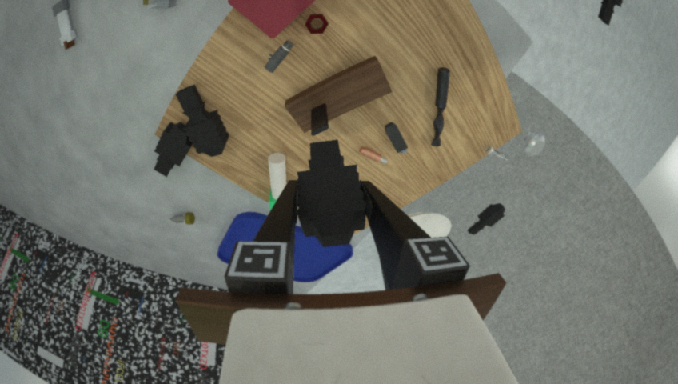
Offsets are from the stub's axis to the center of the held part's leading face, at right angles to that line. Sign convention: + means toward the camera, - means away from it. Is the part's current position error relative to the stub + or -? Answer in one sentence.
The error is +.

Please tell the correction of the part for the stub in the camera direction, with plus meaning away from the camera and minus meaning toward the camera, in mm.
+2 mm

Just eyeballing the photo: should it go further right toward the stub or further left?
It should go further left.

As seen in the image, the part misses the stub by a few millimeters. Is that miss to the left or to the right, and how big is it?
To the right, 3 mm

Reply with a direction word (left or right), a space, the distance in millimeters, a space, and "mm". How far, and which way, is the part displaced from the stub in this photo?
right 3 mm

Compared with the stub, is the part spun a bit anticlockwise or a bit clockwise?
clockwise

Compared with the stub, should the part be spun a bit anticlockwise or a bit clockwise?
anticlockwise

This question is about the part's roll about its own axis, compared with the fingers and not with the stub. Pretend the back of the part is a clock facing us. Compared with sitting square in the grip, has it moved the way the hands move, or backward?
It has moved backward, 9°.

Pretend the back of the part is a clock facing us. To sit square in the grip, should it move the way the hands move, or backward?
It should move the way the hands move, 9°.

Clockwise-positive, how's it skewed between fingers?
-9°
